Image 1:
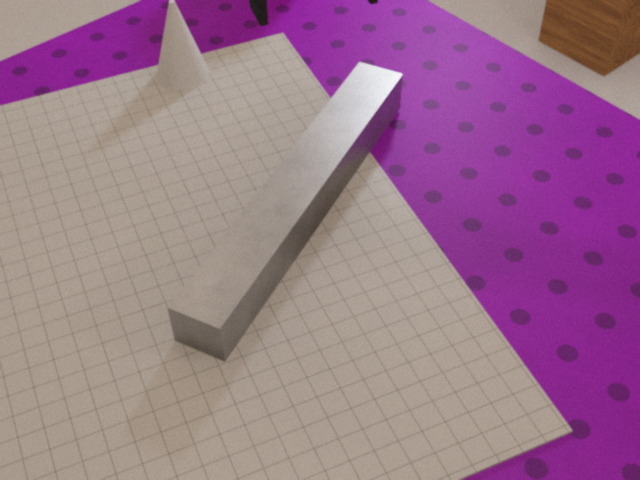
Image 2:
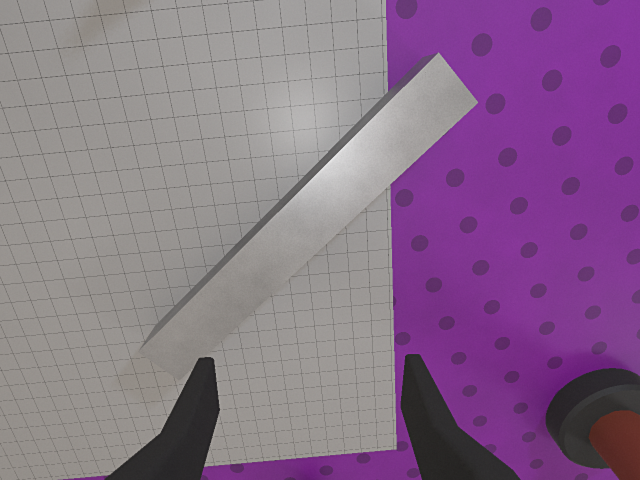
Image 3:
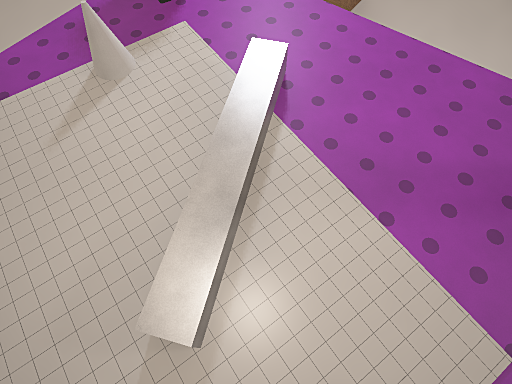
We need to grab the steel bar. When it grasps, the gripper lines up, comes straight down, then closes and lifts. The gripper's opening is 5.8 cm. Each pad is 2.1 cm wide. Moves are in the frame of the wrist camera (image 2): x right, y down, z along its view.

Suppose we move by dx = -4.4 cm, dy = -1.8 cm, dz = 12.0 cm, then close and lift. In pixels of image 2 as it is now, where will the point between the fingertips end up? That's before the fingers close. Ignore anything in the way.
(243, 283)

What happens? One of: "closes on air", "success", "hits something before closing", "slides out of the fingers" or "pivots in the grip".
closes on air

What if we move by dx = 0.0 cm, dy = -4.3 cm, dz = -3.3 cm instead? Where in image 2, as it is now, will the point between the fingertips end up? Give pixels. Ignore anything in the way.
(307, 248)

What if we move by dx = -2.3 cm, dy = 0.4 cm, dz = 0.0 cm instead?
(237, 398)
